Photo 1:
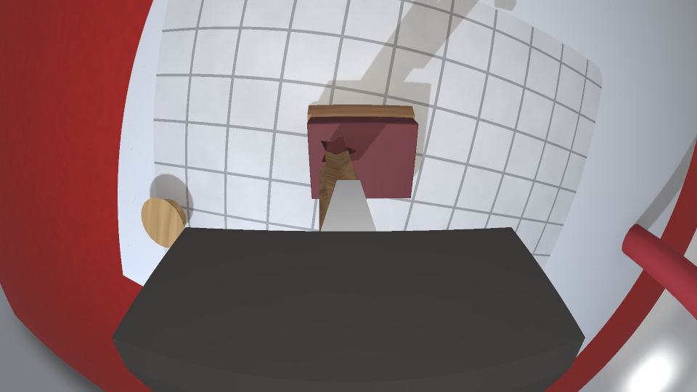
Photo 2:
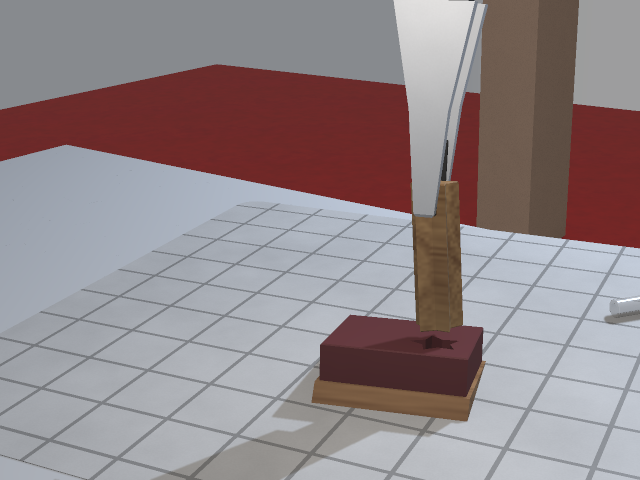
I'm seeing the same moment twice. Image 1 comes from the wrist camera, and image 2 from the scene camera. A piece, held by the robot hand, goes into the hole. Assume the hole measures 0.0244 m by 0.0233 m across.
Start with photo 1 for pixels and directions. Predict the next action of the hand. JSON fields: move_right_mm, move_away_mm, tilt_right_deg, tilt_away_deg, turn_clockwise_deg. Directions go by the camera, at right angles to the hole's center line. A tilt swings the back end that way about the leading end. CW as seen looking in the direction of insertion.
{"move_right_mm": -0.6, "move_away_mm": -6.8, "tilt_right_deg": -4, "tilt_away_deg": 0, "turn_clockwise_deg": -18}
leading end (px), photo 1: (336, 164)
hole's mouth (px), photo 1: (336, 151)
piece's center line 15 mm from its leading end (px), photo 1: (338, 174)
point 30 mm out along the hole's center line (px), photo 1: (335, 169)
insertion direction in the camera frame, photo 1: [-0.02, -0.48, 0.87]
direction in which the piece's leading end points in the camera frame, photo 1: [-0.09, -0.49, 0.87]
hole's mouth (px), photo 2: (435, 343)
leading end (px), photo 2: (438, 327)
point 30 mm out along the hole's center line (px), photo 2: (438, 283)
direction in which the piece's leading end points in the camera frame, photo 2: [0.06, 0.98, 0.17]
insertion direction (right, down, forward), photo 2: [-0.02, 0.98, 0.20]
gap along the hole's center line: 6.2 mm
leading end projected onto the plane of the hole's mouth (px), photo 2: (437, 339)
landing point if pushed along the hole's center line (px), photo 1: (337, 161)
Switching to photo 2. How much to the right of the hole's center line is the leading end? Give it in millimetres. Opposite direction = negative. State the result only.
1.0
